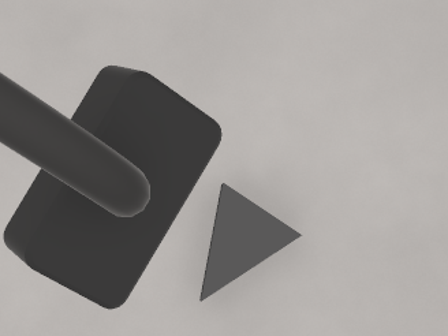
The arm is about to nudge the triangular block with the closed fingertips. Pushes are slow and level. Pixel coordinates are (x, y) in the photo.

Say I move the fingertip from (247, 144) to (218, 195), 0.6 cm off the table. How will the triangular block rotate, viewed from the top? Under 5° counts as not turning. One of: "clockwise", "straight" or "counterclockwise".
counterclockwise

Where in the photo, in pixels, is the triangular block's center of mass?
(240, 239)
